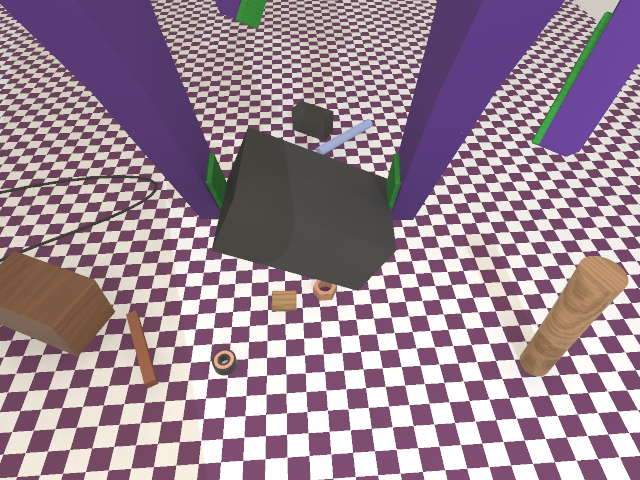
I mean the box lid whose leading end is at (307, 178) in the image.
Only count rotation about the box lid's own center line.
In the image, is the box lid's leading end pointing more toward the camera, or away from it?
Away
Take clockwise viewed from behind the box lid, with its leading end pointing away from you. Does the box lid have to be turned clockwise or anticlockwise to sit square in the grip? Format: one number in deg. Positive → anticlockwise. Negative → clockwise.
25
